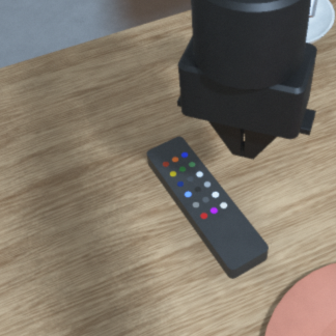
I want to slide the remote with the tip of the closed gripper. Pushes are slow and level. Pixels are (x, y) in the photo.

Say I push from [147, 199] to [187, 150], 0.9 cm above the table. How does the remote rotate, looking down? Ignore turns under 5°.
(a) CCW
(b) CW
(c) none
b
